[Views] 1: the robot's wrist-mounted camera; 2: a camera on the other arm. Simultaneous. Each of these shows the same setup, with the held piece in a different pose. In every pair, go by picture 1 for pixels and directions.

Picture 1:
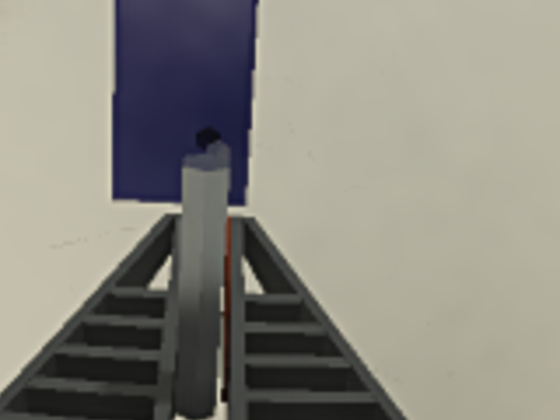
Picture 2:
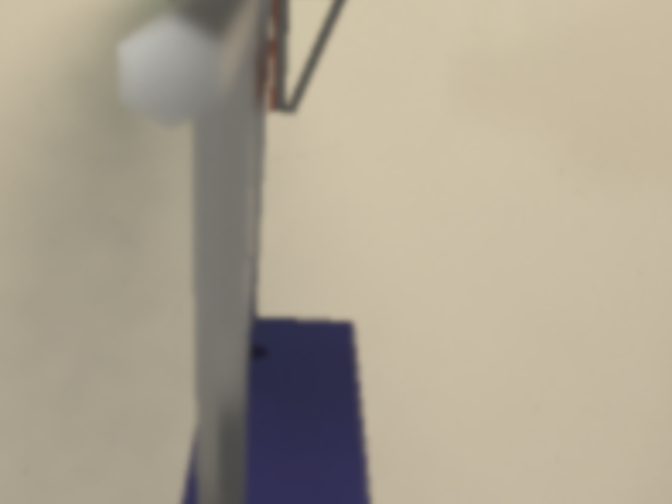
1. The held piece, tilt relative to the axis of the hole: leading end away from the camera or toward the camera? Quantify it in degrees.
2.4° away
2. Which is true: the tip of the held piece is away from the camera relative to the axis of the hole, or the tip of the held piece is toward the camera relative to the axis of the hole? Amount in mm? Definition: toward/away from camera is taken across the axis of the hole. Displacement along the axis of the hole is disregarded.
0 mm
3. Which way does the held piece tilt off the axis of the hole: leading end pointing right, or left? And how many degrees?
1.2° right
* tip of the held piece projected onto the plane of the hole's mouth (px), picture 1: (218, 140)
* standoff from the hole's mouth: 5 mm

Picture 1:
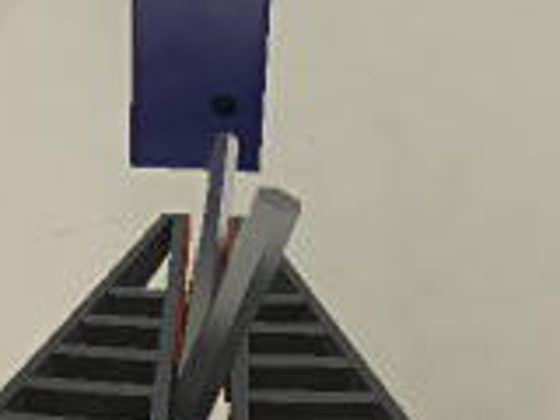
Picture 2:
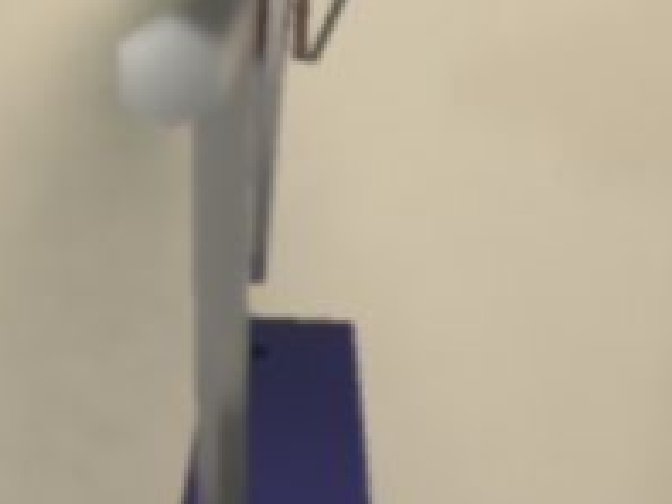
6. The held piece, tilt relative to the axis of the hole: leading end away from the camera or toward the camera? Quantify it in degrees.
0.4° toward
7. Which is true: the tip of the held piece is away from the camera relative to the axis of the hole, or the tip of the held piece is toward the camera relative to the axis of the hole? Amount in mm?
3 mm away
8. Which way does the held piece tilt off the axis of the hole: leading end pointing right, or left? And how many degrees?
2.4° right
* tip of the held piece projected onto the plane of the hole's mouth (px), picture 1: (225, 119)
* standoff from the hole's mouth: 12 mm

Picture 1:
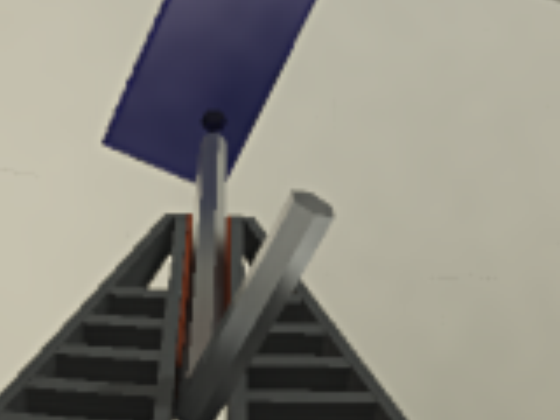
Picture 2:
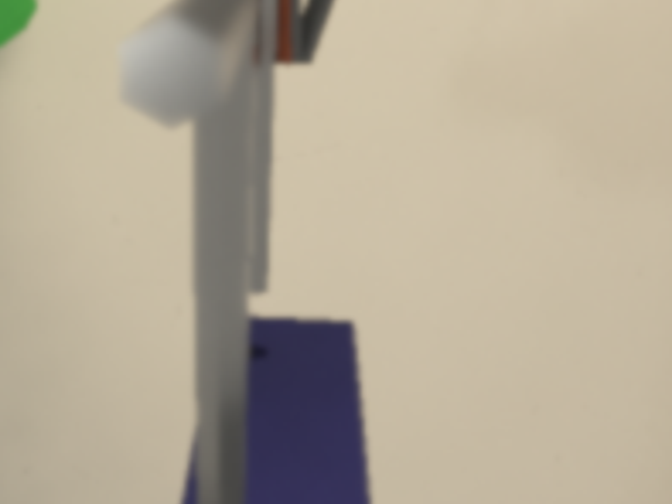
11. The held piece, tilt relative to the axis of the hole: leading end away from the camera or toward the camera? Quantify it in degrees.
0.4° toward
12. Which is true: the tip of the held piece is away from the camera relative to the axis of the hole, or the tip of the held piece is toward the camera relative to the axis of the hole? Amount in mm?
0 mm
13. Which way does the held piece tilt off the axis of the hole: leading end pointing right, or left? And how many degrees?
0.0°
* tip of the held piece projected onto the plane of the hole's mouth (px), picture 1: (213, 121)
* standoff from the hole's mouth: 12 mm

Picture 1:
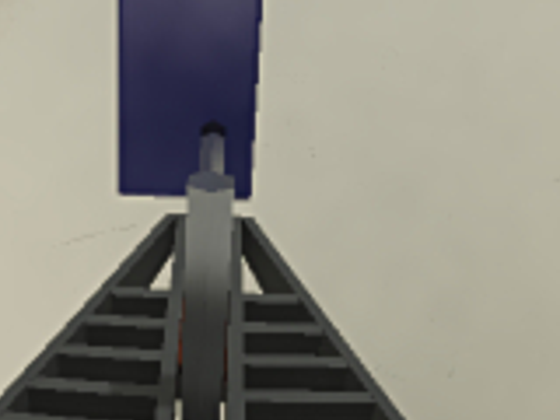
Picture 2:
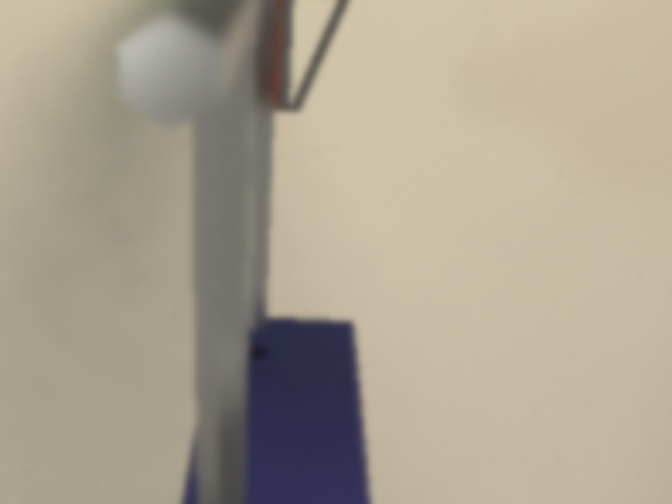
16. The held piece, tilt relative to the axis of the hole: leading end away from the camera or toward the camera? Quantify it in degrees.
0.0°
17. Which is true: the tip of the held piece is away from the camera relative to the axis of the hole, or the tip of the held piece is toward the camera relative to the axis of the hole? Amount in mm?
0 mm
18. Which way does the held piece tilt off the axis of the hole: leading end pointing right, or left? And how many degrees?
0.0°
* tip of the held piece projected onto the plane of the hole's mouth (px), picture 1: (213, 133)
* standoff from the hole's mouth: 5 mm

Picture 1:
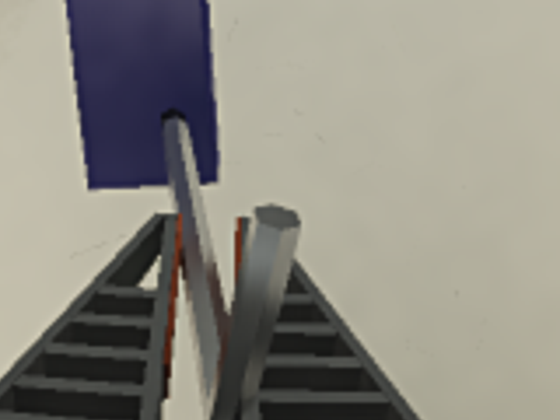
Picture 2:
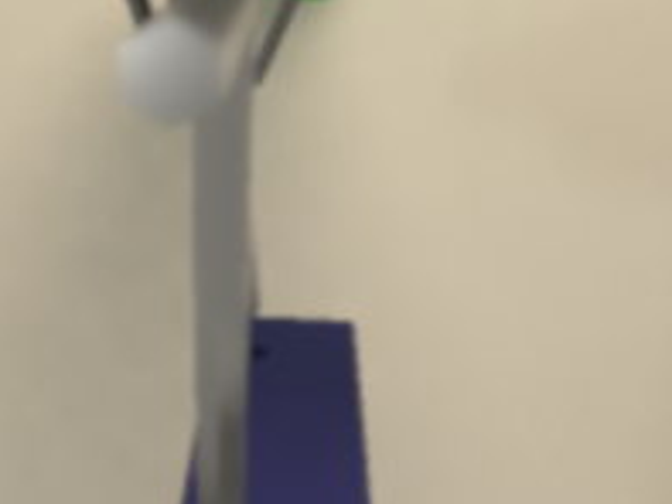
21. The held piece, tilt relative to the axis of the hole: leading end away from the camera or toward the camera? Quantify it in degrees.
3.2° toward
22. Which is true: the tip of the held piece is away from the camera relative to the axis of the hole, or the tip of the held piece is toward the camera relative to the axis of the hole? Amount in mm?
2 mm toward
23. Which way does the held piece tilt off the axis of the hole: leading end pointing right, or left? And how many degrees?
8.2° left
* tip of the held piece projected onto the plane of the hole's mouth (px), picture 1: (176, 111)
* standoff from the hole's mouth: 9 mm

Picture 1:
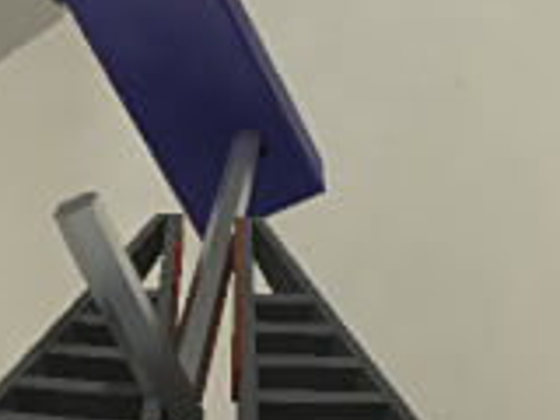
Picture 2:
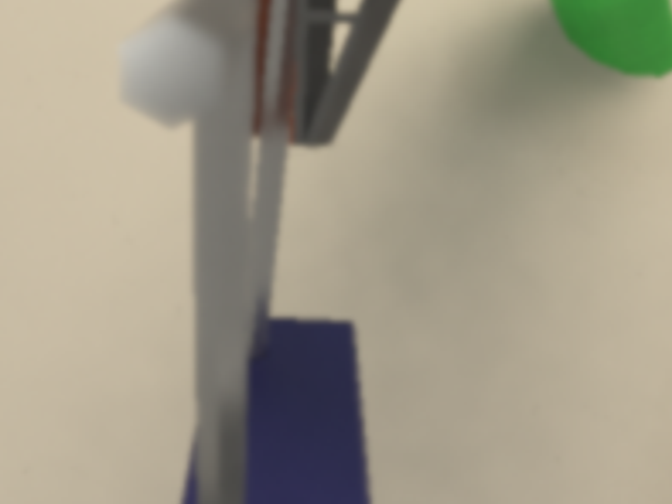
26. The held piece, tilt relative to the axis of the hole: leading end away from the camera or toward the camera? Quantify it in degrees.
1.2° toward
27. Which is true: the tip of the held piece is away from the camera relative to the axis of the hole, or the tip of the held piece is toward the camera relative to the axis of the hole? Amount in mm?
2 mm toward
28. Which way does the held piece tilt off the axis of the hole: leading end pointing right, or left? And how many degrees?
3.6° right
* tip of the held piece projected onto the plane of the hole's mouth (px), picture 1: (248, 134)
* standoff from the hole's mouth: 2 mm
